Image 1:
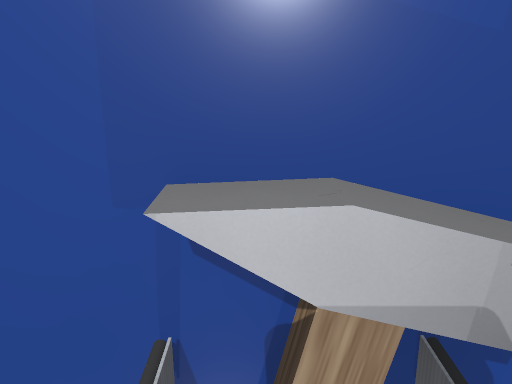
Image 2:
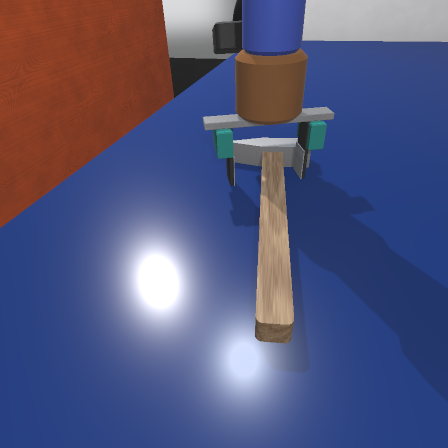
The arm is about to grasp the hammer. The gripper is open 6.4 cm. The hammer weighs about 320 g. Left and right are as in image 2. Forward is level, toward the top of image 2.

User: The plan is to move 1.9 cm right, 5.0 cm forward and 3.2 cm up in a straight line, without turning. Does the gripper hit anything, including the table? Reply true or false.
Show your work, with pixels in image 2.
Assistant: Path of the gripper's tip: [265, 176] to [279, 125]
Height above the table: 0.4 cm to 3.6 cm
After 1.3 cm, a finger hits the hammer at [300, 146].
Answer: true
